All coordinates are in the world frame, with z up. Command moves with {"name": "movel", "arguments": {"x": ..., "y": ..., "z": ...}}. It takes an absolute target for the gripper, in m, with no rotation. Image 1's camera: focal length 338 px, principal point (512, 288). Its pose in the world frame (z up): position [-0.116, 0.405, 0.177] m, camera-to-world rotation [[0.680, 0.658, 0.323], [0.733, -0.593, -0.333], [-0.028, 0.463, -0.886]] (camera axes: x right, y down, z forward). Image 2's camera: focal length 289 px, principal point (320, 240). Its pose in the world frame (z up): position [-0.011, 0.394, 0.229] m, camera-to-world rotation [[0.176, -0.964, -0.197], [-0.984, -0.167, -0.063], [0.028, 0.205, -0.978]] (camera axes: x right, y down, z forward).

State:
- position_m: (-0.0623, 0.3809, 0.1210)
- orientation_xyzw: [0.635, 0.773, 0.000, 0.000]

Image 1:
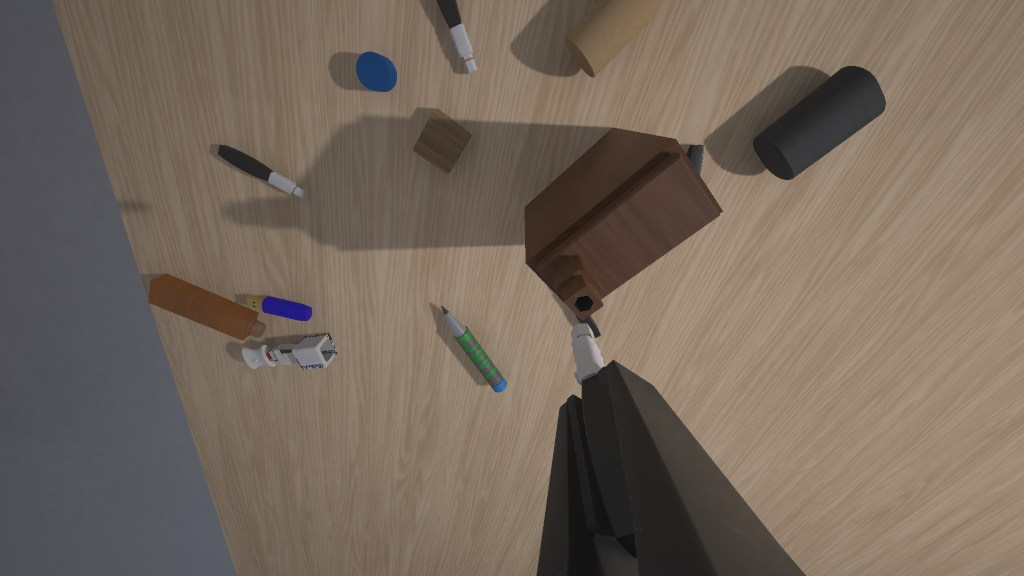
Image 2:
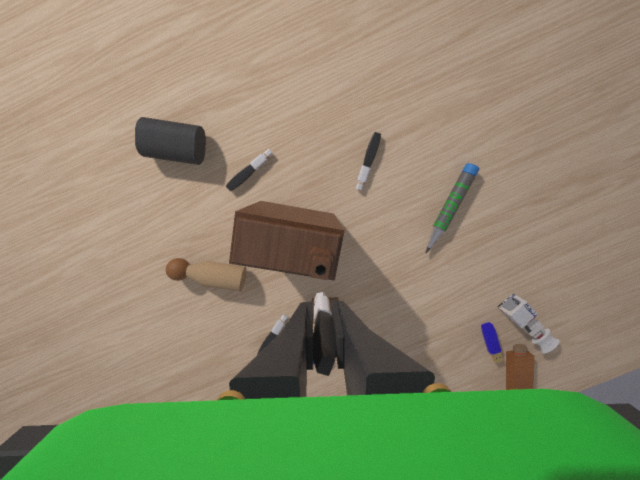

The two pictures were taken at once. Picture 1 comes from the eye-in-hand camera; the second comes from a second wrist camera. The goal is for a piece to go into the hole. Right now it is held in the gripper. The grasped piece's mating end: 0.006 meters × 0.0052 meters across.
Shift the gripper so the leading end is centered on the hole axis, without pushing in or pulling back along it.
{"name": "movel", "arguments": {"x": -0.0558, "y": 0.3814, "z": 0.1210}}
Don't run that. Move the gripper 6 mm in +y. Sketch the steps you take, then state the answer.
Now at (-0.0623, 0.3809, 0.1210)
Move by (0.0000, 0.0060, 0.0000)
x: -0.0623 + 0.0000 = -0.0623
y: 0.3809 + 0.0060 = 0.3869
z: 0.1210 + 0.0000 = 0.1210
Answer: {"name": "movel", "arguments": {"x": -0.0623, "y": 0.3869, "z": 0.1210}}
